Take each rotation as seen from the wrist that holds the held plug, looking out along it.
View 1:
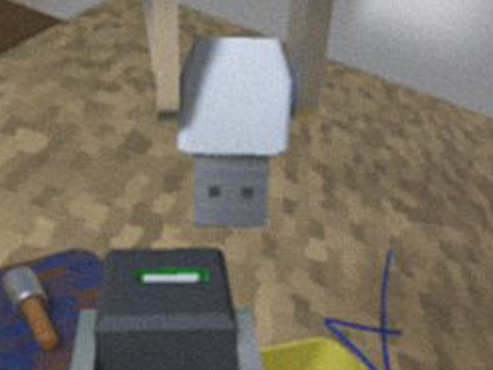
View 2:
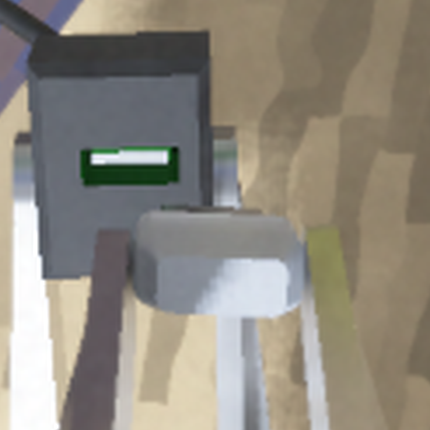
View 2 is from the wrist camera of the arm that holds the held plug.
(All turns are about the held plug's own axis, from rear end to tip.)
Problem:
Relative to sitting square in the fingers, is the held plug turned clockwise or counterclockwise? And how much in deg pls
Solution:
clockwise, 4 degrees
